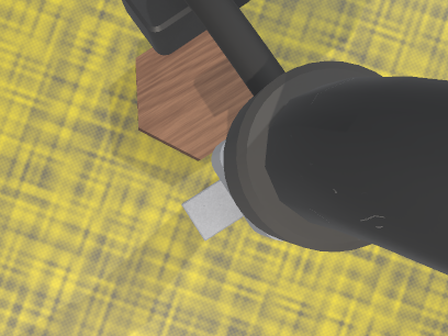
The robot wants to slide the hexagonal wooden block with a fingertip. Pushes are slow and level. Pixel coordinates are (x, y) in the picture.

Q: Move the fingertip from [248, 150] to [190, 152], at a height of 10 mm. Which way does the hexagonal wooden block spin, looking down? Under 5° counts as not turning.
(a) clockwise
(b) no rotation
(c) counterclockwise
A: a

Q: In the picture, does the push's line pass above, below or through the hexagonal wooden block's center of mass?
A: Below it

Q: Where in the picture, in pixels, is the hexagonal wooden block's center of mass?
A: [196, 92]

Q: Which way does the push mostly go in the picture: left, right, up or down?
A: left
